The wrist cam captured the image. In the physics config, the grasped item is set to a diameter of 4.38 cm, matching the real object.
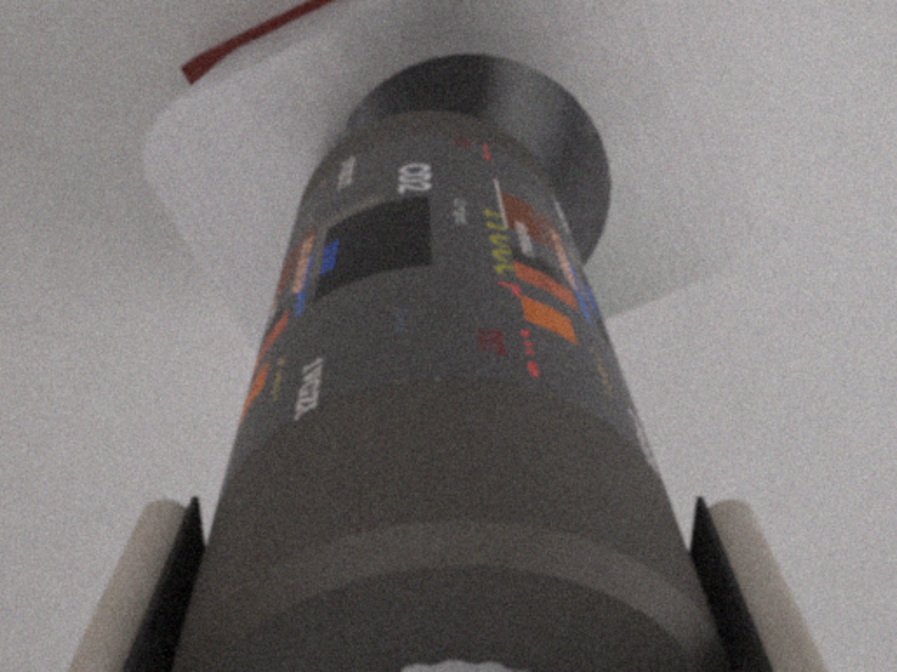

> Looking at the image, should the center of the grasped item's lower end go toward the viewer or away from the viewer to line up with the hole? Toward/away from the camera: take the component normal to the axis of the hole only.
Toward

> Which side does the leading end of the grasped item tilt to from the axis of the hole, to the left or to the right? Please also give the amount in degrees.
Left, 2.1°

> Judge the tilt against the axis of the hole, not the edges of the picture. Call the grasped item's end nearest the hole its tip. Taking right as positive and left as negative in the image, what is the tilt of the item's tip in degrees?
-2.1°

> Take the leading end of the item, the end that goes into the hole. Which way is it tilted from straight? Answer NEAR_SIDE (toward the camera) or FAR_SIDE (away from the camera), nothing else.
NEAR_SIDE

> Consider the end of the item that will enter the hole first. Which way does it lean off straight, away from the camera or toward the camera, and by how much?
Toward the camera, 3.2°

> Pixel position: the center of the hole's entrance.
(468, 196)

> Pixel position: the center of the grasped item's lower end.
(429, 233)

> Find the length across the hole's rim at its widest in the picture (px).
284 px

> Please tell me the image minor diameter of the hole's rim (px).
267 px

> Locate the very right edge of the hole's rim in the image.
(610, 196)

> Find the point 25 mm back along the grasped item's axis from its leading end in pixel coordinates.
(432, 308)

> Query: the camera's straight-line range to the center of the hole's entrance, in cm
15.5 cm

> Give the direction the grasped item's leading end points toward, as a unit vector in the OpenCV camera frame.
[-0.04, -0.45, 0.89]

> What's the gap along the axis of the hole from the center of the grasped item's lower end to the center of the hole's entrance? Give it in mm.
5.4 mm

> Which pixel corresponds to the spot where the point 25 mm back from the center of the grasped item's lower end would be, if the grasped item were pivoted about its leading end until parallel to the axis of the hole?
(426, 299)

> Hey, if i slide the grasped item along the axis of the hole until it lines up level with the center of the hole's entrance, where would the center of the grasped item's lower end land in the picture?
(430, 221)
